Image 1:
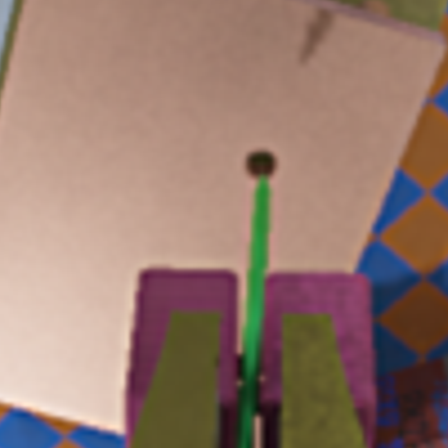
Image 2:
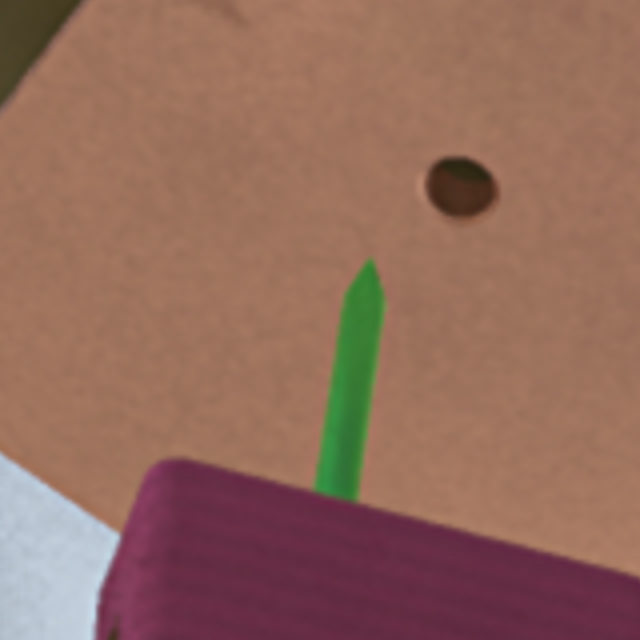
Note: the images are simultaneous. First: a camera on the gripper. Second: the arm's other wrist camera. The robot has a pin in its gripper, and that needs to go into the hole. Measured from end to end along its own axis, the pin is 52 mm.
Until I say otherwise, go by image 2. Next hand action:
Tilt the pin's rear end 7 degrees left and 2 degrees towards the camera, pivoting on its leading end. Move the pin 2.8 mm right. Then guide it straight in.
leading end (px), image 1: (264, 176)
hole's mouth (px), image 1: (261, 165)
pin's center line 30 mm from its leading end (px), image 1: (251, 360)
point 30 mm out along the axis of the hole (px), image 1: (258, 304)
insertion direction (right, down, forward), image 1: [0.06, -0.53, 0.84]
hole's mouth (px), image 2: (458, 191)
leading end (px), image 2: (370, 260)
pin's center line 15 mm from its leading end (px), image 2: (338, 474)
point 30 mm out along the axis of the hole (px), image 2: (327, 578)
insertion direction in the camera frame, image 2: [0.25, -0.63, 0.74]
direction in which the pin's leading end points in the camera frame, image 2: [0.14, -0.69, 0.71]
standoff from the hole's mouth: 8.5 mm
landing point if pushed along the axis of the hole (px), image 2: (405, 163)
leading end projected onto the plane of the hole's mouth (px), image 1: (264, 142)
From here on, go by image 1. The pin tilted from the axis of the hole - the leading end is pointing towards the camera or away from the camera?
towards
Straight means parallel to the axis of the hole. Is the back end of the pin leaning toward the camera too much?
No
